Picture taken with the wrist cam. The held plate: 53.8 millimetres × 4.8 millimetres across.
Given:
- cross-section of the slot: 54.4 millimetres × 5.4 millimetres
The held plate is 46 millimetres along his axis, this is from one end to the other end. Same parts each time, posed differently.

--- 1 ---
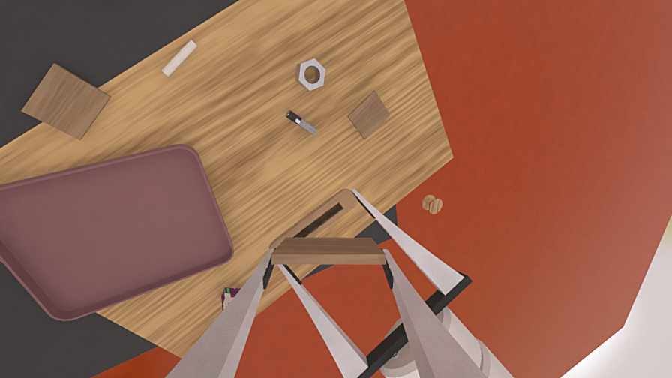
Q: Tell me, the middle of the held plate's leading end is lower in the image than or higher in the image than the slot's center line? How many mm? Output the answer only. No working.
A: 5.5 mm lower
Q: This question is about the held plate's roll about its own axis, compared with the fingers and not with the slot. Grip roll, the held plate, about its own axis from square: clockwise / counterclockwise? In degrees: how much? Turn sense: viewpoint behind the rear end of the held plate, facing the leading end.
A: 0°
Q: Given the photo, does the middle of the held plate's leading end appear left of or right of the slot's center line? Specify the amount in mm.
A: 12.3 mm right
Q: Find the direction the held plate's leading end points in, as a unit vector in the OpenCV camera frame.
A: [-0.03, -0.01, 1.00]
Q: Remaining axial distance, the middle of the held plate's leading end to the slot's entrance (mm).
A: Hard to tell from nearly end-on: about 23 to 44 mm. A look from the side would settle it.

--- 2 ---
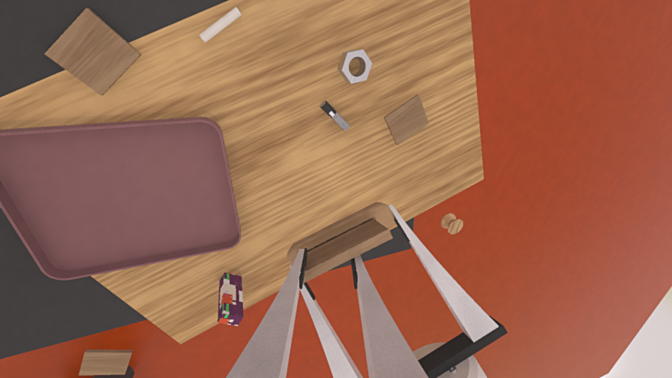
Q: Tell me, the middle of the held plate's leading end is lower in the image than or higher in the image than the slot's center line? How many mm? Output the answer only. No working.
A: 0.1 mm lower
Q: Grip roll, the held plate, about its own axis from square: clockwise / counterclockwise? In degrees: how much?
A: 27° counterclockwise
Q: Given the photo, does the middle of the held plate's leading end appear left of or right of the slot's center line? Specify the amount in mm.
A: 0.1 mm left
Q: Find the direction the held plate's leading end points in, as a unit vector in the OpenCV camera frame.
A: [-0.03, -0.01, 1.00]
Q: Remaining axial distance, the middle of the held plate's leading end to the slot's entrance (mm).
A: Hard to tell from nearly end-on: about 0 to 18 mm. A look from the side would settle it.
